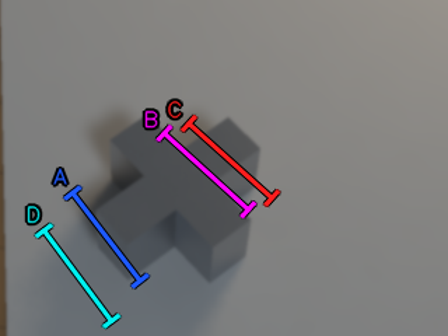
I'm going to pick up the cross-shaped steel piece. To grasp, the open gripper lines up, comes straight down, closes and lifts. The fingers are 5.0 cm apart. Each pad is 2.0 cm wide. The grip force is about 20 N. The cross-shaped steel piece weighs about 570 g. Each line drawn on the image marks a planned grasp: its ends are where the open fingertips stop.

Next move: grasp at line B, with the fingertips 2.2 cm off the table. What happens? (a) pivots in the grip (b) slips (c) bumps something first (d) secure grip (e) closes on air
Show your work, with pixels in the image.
Open fingertips: [164, 133] and [248, 209]
Way in: a finger hits the cross-shaped steel piece at [134, 123].
Answer: c
